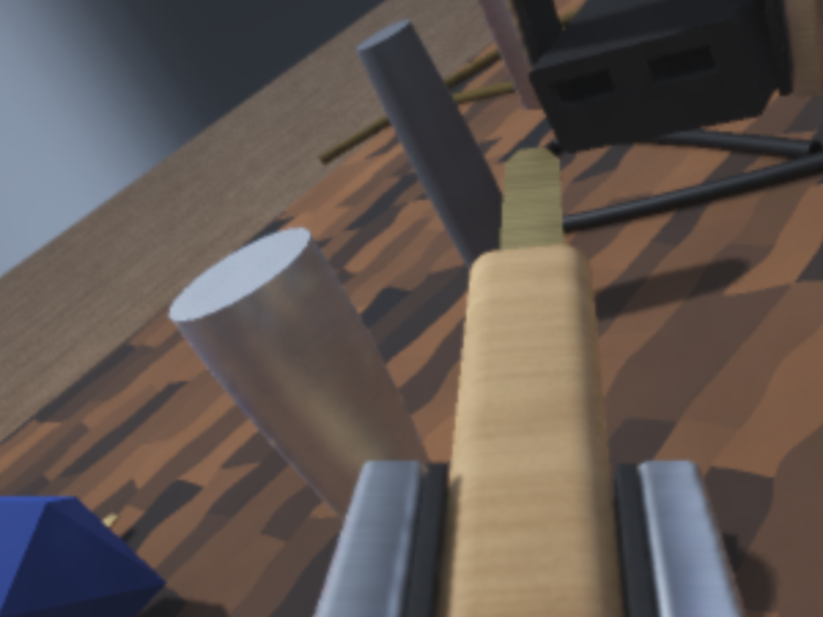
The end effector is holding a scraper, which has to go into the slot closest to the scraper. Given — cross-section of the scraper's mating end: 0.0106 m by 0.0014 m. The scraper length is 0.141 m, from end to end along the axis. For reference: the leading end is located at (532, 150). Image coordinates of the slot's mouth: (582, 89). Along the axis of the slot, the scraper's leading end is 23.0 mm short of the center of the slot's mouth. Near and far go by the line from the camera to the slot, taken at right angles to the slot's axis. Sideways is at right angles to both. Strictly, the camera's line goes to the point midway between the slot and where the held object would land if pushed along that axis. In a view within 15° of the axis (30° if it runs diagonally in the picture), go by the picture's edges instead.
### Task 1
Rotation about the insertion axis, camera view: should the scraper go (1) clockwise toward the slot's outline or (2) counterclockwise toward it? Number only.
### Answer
2

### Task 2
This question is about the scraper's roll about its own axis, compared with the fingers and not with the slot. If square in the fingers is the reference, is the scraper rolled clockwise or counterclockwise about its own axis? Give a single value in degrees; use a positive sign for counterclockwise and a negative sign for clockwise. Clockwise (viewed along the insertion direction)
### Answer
6

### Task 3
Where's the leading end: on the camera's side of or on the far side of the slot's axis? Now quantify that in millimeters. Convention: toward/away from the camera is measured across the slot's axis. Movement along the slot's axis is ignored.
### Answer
far side, 0.8 mm

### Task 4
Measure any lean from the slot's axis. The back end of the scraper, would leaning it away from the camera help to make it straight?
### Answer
Yes

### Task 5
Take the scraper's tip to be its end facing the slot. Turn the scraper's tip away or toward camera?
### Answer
toward

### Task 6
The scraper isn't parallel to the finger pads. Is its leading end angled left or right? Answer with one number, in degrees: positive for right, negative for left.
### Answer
0

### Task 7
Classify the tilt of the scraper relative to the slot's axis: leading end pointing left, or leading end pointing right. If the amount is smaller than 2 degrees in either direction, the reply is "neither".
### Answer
left

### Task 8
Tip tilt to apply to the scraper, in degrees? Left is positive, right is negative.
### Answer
-12°

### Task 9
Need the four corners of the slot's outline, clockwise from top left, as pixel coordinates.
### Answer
(551, 86), (606, 72), (614, 92), (560, 105)

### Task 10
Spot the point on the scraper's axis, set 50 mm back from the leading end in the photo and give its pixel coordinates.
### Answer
(532, 263)

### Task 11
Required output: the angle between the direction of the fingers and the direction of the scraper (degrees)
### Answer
0 degrees

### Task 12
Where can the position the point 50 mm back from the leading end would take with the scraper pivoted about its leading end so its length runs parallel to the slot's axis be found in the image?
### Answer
(414, 312)

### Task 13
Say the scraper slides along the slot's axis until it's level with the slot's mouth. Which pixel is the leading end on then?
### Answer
(577, 88)

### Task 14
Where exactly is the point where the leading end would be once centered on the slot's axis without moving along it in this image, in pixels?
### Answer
(538, 151)
